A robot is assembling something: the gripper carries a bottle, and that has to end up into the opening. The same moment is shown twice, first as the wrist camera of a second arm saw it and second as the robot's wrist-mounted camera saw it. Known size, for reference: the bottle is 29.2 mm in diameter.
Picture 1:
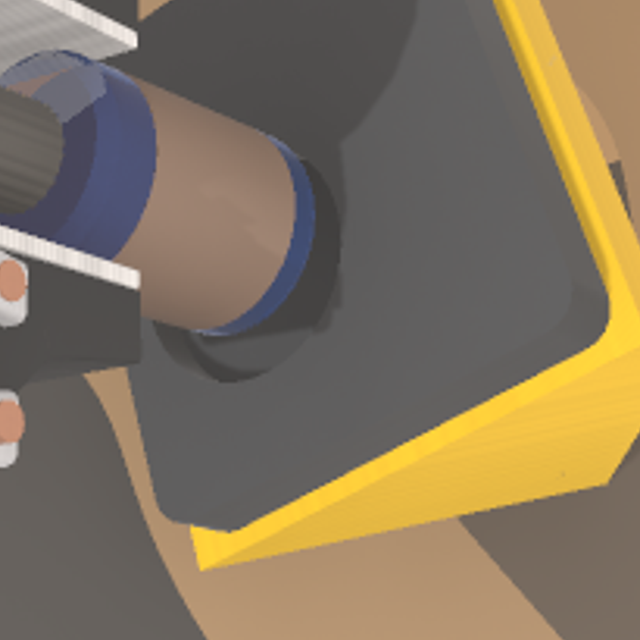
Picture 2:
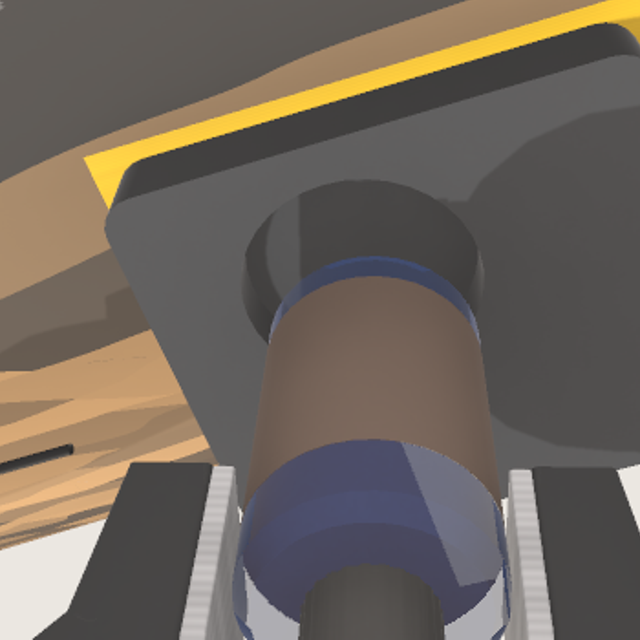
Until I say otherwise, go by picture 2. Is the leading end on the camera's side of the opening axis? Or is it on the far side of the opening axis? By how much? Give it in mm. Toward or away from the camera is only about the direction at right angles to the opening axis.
far side, 4.3 mm

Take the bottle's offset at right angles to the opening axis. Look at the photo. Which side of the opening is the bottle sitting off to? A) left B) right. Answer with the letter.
B

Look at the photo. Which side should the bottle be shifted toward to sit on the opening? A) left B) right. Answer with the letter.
A

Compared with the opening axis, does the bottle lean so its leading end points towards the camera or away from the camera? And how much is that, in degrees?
away, 1°

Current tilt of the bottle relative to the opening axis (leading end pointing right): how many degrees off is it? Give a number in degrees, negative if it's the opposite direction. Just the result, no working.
2

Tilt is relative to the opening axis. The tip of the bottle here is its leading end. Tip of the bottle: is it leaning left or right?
Right.

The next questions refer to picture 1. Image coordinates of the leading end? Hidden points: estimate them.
[239, 235]

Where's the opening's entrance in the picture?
[240, 261]

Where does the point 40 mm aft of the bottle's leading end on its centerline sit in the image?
[41, 164]

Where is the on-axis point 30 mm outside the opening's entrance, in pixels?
[104, 207]

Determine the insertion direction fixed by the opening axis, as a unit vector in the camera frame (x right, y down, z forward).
[0.59, 0.30, 0.74]

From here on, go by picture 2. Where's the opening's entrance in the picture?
[362, 284]

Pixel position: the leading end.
[374, 335]

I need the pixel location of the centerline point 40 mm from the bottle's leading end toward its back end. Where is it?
[372, 586]

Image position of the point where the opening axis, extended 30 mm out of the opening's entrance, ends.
[365, 444]

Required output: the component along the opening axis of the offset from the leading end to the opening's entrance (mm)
5.9 mm

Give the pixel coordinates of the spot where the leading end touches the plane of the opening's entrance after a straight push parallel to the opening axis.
[373, 308]

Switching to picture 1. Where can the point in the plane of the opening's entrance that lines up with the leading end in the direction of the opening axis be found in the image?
[264, 245]
